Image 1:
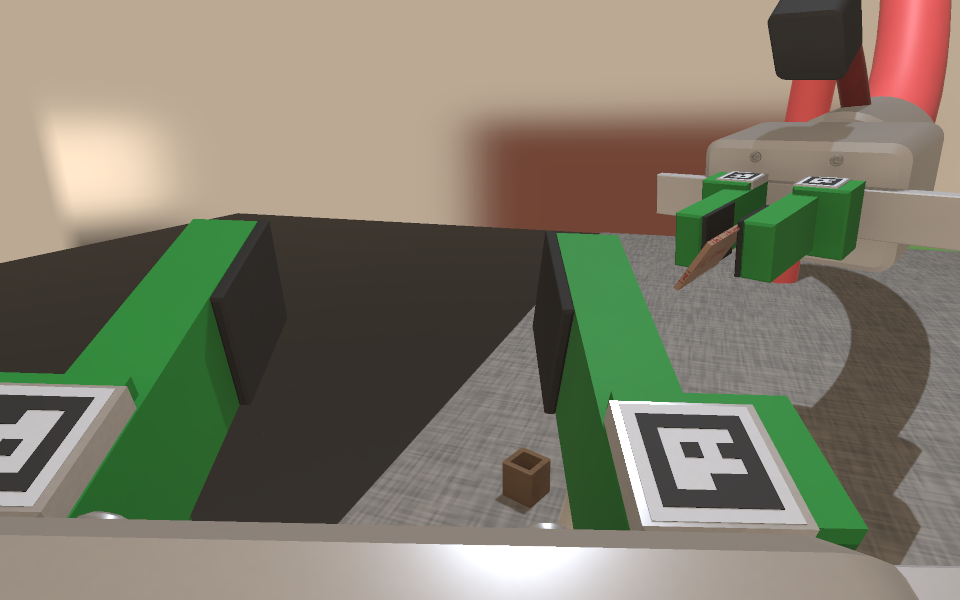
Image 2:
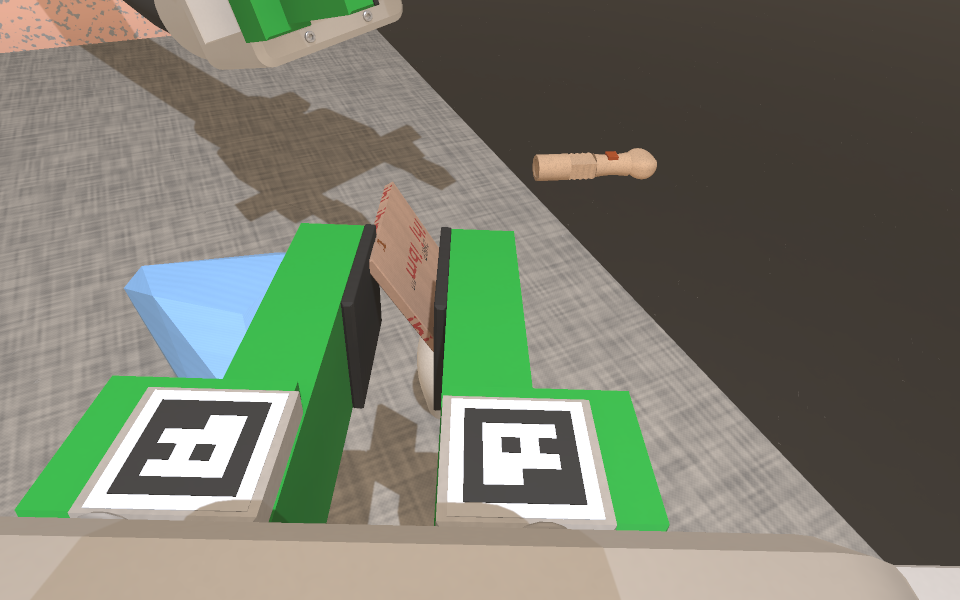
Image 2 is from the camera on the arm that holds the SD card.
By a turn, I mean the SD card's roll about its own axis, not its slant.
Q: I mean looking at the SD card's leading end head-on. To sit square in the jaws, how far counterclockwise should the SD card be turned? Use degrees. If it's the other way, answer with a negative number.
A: 32
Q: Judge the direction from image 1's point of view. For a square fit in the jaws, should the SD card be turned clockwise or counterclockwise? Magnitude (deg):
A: counterclockwise, 32°
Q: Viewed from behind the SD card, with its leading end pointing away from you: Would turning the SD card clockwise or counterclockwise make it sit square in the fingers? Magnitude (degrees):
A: clockwise, 32°
